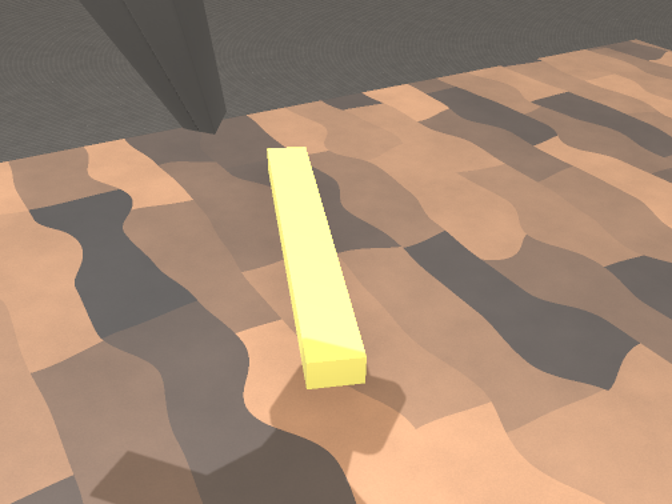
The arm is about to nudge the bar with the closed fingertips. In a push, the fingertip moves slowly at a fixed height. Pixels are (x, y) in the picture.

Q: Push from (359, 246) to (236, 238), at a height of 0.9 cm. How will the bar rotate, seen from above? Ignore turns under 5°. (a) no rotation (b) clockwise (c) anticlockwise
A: b
